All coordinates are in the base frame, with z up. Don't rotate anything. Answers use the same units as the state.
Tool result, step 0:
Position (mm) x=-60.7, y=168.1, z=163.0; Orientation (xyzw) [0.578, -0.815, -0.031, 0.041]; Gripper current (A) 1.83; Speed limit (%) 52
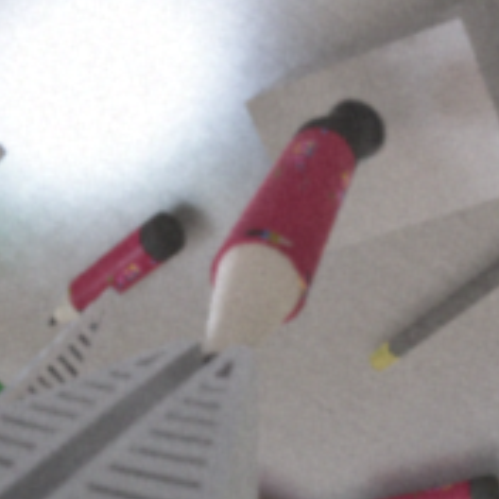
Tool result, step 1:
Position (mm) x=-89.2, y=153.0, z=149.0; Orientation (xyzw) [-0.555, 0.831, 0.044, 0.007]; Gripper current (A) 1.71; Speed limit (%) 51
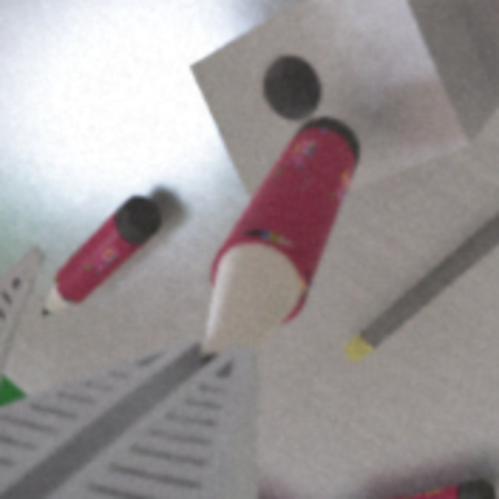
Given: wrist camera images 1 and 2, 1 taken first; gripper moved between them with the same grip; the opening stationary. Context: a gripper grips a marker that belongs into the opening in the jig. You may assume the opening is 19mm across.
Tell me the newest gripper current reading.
1.71 A
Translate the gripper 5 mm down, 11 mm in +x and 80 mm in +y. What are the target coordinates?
x=-78.2, y=233.0, z=144.0
